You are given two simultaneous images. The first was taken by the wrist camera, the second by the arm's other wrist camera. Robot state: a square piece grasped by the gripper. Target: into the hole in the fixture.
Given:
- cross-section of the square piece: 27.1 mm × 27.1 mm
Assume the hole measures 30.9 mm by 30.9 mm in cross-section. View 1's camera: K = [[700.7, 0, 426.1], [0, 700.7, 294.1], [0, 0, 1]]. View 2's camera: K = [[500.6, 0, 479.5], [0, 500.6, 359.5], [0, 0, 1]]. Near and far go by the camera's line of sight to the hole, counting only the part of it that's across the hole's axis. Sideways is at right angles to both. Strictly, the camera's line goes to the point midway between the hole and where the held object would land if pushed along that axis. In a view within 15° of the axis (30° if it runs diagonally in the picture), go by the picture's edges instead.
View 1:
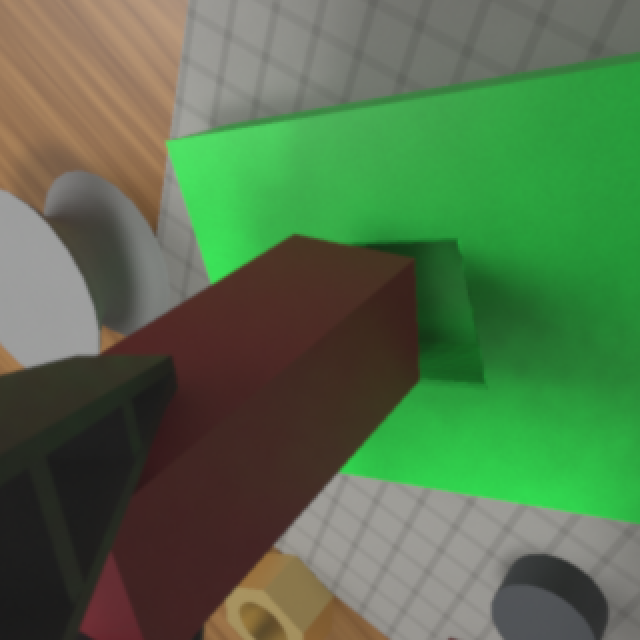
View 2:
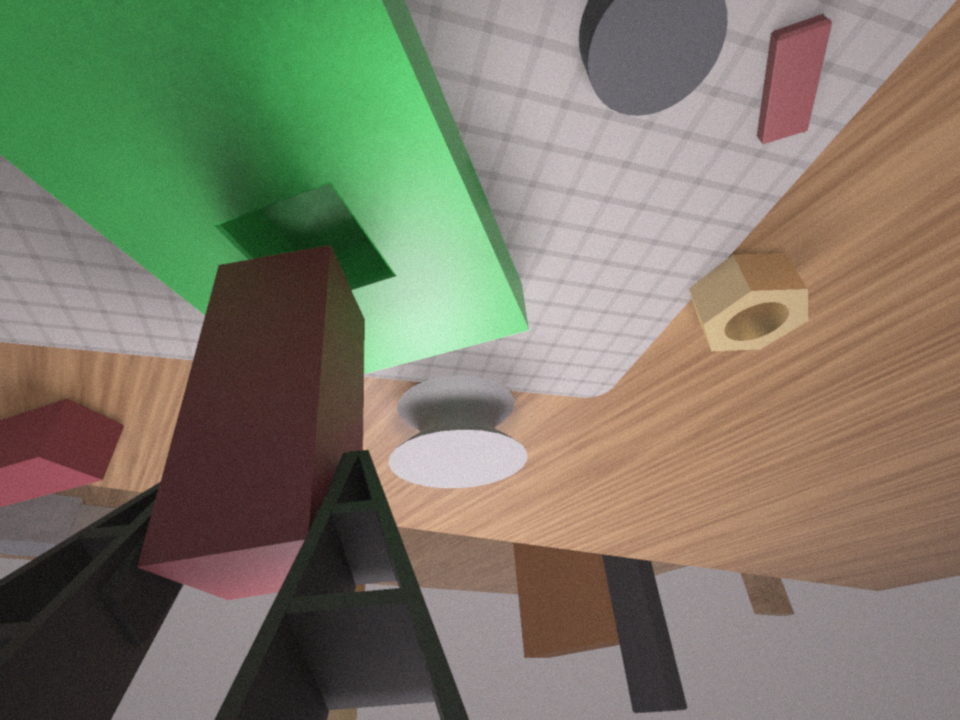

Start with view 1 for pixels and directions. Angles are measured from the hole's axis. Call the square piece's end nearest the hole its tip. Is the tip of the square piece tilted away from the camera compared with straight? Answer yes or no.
no
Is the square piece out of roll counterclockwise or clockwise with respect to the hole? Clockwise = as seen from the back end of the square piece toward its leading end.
clockwise
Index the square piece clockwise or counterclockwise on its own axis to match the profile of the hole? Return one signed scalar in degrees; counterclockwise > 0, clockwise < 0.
13
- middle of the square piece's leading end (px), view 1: (357, 307)
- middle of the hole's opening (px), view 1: (404, 315)
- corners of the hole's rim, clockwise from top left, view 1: (328, 247), (455, 241), (483, 385), (361, 376)
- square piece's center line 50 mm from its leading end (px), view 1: (167, 467)
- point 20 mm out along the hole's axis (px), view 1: (349, 359)
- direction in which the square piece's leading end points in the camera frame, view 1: [0.47, -0.45, 0.76]
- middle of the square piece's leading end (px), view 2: (297, 294)
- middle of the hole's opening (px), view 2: (311, 252)
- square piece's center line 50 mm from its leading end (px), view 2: (275, 475)
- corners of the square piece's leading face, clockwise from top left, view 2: (218, 264), (330, 245), (365, 319), (270, 335)
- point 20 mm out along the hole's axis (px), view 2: (300, 310)
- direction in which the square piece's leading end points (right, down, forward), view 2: [-0.12, -0.80, 0.59]
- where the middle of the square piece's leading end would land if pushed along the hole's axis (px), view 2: (302, 269)
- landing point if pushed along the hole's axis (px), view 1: (381, 290)
